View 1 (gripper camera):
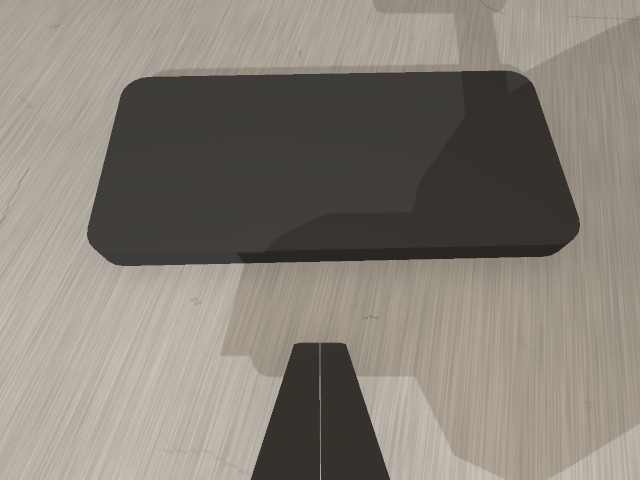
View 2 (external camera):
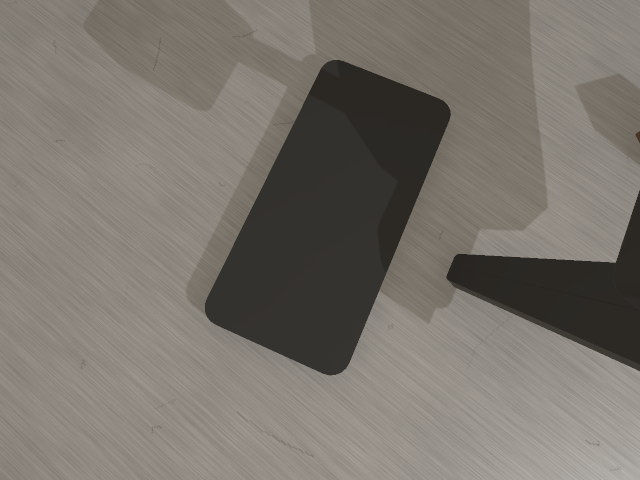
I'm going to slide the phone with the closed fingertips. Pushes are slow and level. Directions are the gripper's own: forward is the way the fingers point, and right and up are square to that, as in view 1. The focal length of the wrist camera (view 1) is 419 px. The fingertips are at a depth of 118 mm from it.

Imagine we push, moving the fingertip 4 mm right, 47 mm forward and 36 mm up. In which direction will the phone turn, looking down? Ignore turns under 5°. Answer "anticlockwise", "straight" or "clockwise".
straight

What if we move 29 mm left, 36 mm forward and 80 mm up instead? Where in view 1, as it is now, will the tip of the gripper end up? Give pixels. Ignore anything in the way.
(212, 36)
